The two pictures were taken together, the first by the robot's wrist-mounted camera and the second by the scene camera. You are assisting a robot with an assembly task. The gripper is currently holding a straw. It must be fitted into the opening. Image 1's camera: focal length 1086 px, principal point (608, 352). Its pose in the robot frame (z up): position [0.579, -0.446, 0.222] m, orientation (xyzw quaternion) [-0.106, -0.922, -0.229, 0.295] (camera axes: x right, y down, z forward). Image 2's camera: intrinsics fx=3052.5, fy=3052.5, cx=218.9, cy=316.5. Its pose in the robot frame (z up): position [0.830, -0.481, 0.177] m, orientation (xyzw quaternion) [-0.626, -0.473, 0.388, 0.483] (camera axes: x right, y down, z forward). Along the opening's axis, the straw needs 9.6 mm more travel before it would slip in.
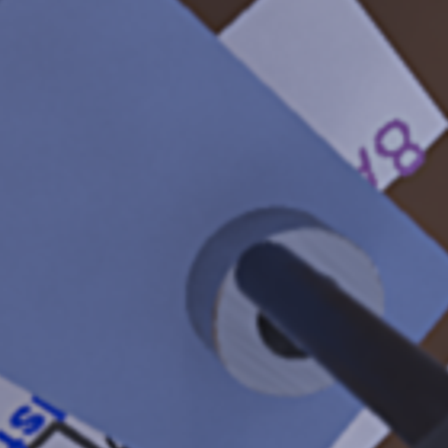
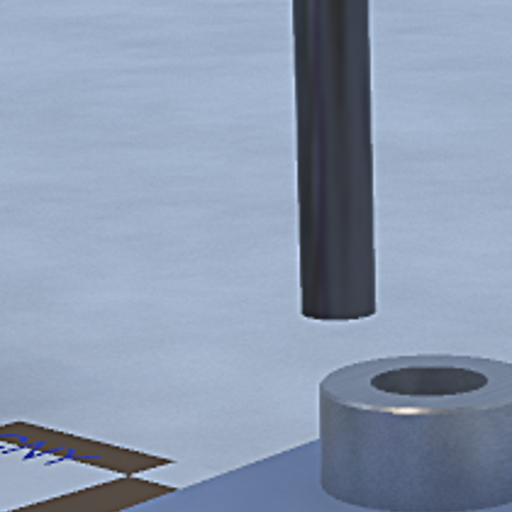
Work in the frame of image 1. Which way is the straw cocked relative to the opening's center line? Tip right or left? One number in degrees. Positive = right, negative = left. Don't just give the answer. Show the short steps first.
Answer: Tip at (266, 272)
30 mm back along its center line: (384, 369)
If it were straight, that would be at (384, 371)
The difference has a component of 0.3 px left
At about 10.28 px/mm, that's 0.3 / 10.28 = 0.0 mm
Its back end leans asin(0.0 / 30) = 0° that way
Answer: 0
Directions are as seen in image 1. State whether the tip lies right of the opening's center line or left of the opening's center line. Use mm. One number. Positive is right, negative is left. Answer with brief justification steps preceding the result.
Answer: Tip at (266, 272), opening at (303, 316)
Gap along the axis ≈ 9.6 mm
Pushed straight in, it lands at (237, 247)
Its miss has a component of 55.5 px left
Scale that way ≈ 8.09 px/mm
Offset = 55.5 / 8.09 = 6.9 mm
Answer: -6.9
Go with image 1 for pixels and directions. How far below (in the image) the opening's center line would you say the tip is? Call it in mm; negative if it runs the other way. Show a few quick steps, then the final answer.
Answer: Tip at (266, 272), opening at (303, 316)
Gap along the axis ≈ 9.6 mm
Pushed straight in, it lands at (237, 247)
Its miss has a component of 82.0 px up in the image
Scale that way ≈ 7.58 px/mm
Offset = 82.0 / 7.58 = 10.8 mm
Answer: -10.8
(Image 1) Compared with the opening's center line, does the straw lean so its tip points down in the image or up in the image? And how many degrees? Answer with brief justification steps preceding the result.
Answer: Tip at (266, 272)
30 mm back along its center line: (384, 369)
If it were straight, that would be at (384, 371)
The difference has a component of 1.5 px up in the image
At about 9.6 px/mm, that's 1.5 / 9.6 = 0.2 mm
Its back end leans asin(0.2 / 30) = 0° that way
Answer: 0°
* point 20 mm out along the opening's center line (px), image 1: (372, 374)
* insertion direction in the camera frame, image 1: [-0.59, -0.36, 0.72]
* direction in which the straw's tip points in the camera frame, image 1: [-0.59, -0.36, 0.72]
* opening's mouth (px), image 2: (429, 381)
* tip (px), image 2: (338, 311)
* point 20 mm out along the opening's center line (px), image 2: (426, 189)
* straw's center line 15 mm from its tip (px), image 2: (334, 163)
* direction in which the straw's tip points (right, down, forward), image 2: [0.03, 0.97, 0.23]
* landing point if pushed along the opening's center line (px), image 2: (340, 405)
